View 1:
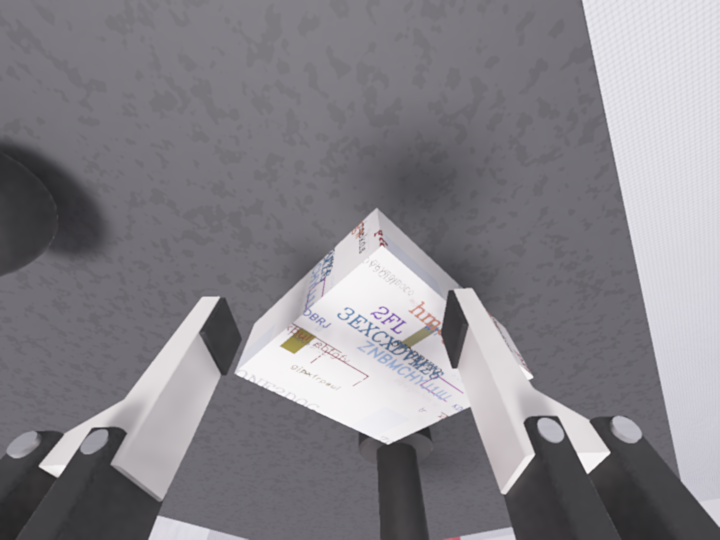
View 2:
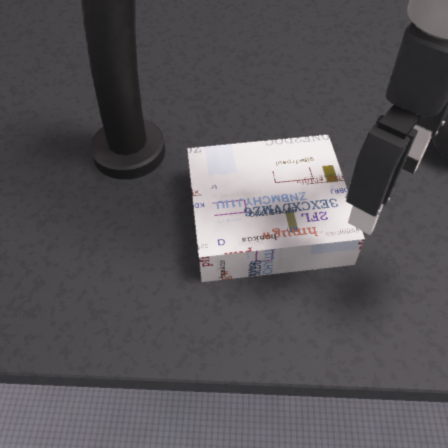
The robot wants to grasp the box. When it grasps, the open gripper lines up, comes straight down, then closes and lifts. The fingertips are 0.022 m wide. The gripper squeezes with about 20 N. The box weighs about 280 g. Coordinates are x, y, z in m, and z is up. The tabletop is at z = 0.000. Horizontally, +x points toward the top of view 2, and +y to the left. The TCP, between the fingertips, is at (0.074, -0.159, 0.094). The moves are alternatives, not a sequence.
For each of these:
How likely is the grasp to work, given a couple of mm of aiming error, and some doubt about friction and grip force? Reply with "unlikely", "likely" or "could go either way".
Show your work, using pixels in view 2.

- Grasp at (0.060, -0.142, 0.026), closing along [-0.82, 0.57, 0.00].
Open fingertips: (334, 276) and (369, 223)
Their height above the table: 0.026 m
Way in: clear.
The fingers overlap it by 0.022 m from their tips.
They meet a corner or a slope.
That's too steep for friction to hold.
Answer: unlikely

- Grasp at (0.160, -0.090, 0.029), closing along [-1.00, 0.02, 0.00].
Open fingertips: (294, 200) and (290, 148)
Their height above the table: 0.029 m
Way in: a finger hits the box at (306, 189).
Answer: unlikely
